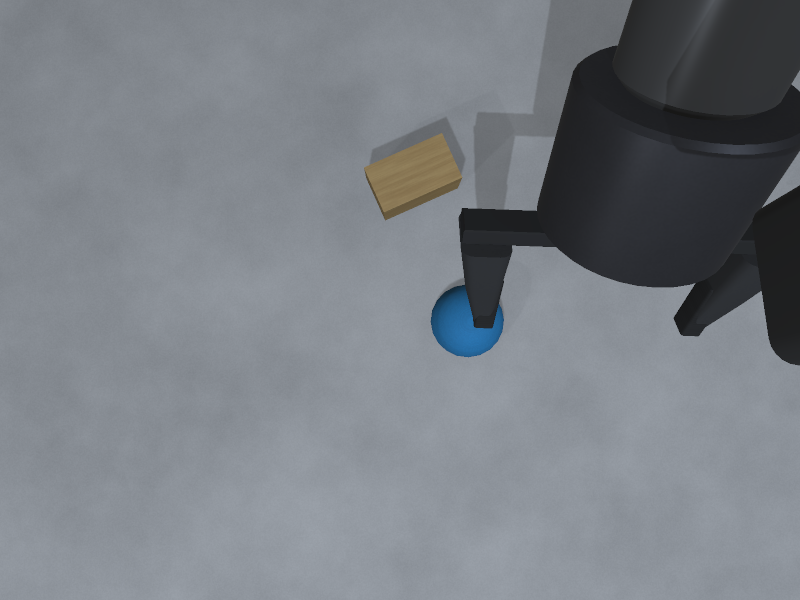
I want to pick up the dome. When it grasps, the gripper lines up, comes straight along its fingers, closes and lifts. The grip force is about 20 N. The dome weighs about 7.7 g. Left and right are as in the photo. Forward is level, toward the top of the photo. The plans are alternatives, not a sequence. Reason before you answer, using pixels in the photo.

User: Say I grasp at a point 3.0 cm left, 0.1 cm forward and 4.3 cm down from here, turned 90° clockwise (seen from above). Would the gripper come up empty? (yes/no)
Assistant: Open fingertips: [490, 398] and [495, 245]
Their height above the table: 0.8 cm
Way in: clear.
The fingers overlap it by 0.4 cm from their tips.
They meet a corner or a slope.
That's too steep for friction to hold.
Answer: yes

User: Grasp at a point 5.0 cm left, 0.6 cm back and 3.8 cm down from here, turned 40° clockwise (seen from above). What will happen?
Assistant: Open fingertips: [394, 281] and [510, 387]
Their height above the table: 1.3 cm
Way in: clear.
The fingers overlap it by 0.9 cm from their tips.
They meet a corner or a slope.
That's too steep for friction to hold.
Answer: It slips out of the fingers as they lift.

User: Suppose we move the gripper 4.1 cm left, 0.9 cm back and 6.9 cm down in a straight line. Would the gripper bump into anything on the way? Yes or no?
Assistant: Path of the gripper's tip: [584, 323] to [462, 339]
Height above the table: 5.1 cm to -1.8 cm
After 5.8 cm, a finger hits the table at [414, 325].
Answer: Yes

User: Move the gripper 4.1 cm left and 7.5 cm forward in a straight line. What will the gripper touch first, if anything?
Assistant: Path of the gripper's tip: [584, 323] to [482, 142]
Height above the table: 5.1 cm to 5.1 cm
Nothing is in the way.
Answer: Nothing

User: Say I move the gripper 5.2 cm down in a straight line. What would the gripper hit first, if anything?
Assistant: Path of the gripper's tip: [584, 323] to [547, 322]
Height above the table: 5.1 cm to -0.1 cm
After 3.1 cm, a finger hits the dome at [471, 312].
Answer: The dome
